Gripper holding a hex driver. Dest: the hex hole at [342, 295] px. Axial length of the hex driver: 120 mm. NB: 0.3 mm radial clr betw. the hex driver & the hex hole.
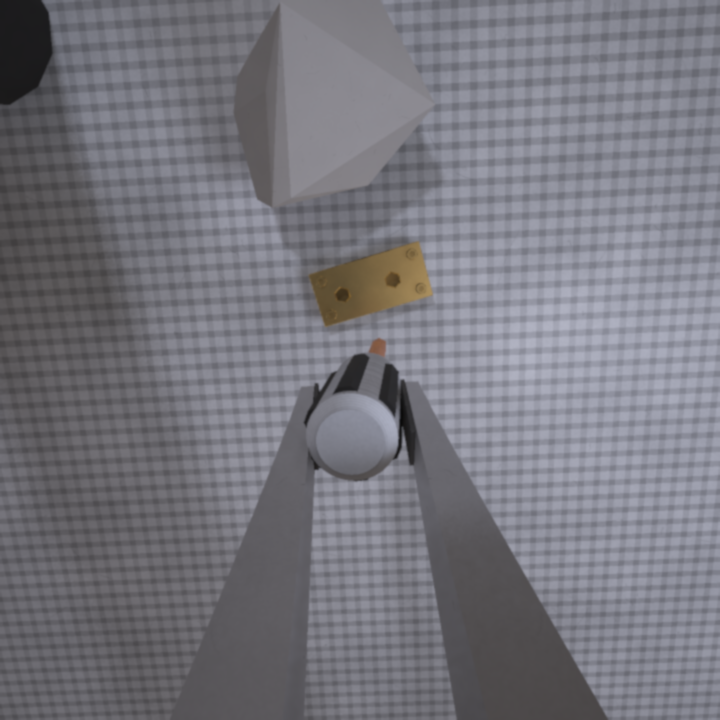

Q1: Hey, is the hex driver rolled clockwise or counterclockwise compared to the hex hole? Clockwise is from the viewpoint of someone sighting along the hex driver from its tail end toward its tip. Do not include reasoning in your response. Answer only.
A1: clockwise
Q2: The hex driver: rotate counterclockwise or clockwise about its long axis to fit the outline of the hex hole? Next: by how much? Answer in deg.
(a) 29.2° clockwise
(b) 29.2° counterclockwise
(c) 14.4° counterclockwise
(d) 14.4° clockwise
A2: c
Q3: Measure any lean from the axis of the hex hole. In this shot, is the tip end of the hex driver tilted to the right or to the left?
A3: It's tilted to the right.
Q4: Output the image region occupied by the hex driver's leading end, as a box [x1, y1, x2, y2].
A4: [373, 338, 385, 351]
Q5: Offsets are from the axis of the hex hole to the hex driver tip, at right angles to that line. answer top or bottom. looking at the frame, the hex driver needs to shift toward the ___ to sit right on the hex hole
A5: top
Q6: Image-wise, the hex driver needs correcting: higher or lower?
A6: Higher
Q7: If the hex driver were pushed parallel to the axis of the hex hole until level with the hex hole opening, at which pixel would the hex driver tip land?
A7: [377, 331]
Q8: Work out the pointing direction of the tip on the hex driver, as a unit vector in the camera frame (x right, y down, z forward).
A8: [0.10, -0.22, 0.97]
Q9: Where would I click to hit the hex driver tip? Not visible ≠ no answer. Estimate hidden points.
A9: [379, 345]
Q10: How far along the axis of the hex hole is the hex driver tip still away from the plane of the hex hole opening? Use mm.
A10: Unclear when looking along the axis: probably 35 to 62 mm. A side view would help.
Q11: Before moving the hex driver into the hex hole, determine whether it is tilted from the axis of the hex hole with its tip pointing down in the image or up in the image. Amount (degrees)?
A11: up, 0.2°
